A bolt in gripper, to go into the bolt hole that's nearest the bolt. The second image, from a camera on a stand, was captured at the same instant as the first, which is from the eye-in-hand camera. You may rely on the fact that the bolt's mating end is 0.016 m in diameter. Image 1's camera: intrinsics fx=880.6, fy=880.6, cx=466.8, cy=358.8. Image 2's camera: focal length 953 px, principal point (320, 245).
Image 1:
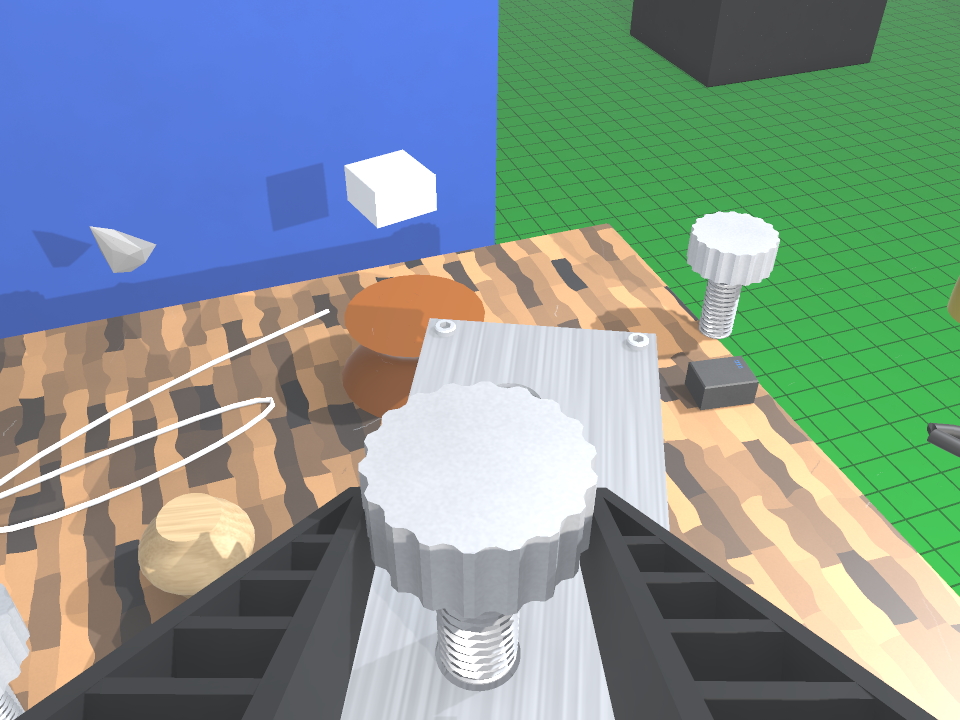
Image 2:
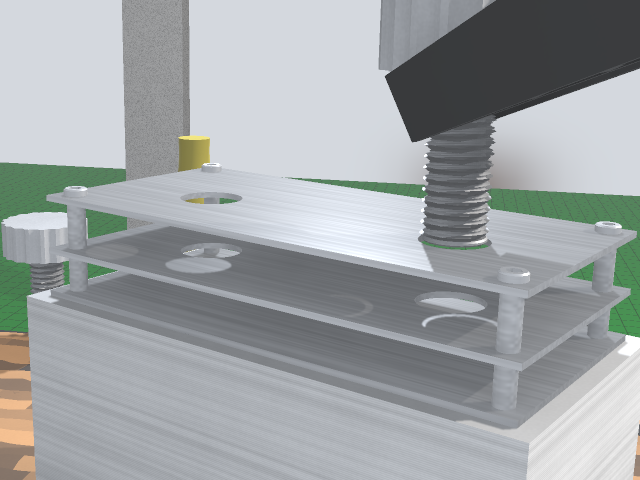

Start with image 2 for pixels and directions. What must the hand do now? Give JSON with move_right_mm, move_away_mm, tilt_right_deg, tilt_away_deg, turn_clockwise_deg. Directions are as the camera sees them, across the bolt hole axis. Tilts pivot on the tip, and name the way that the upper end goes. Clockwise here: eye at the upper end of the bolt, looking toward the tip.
{"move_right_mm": 0.2, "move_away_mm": 0.0, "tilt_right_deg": 0, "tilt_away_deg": 0, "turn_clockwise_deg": 0}
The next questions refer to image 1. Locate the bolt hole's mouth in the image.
(478, 652)
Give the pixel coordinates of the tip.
(477, 650)
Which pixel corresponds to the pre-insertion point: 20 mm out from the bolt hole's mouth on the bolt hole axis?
(478, 590)
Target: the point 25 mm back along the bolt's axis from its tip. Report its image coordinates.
(478, 572)
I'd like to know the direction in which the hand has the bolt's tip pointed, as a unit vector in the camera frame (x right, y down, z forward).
[0.01, 0.78, 0.63]
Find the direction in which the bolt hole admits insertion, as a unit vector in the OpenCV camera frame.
[0.01, 0.78, 0.63]
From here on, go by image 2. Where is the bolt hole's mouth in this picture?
(454, 240)
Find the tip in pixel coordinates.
(453, 239)
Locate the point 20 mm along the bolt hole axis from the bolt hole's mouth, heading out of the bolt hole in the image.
(459, 154)
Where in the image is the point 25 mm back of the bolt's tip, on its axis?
(460, 132)
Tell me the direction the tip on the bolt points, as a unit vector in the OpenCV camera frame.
[-0.03, 0.97, 0.24]
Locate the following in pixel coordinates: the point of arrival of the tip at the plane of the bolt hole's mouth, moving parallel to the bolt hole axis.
(453, 240)
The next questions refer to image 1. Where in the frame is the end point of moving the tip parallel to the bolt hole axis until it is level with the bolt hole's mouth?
(477, 651)
